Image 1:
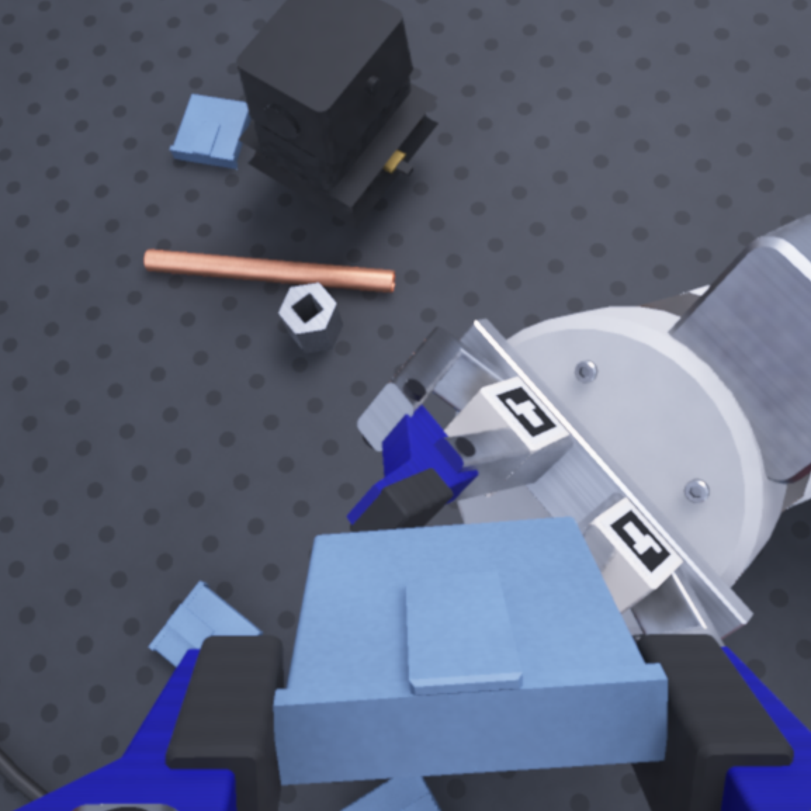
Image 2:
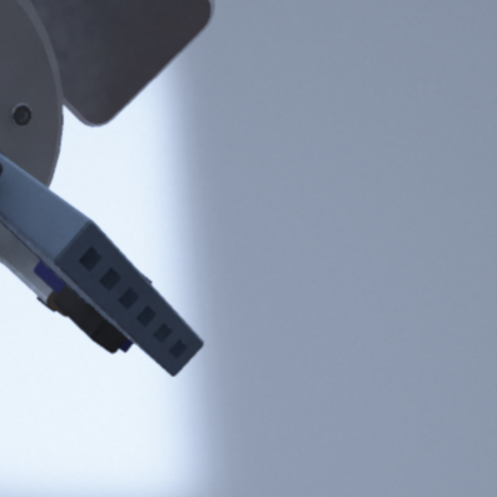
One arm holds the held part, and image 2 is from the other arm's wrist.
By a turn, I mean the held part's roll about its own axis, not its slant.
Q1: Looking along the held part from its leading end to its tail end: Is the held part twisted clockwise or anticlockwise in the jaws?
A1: clockwise

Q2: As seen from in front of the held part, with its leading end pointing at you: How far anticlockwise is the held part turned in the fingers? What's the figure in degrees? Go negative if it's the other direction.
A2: -5

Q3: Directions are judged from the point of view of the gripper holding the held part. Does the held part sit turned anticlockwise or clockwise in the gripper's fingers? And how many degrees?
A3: anticlockwise, 5°
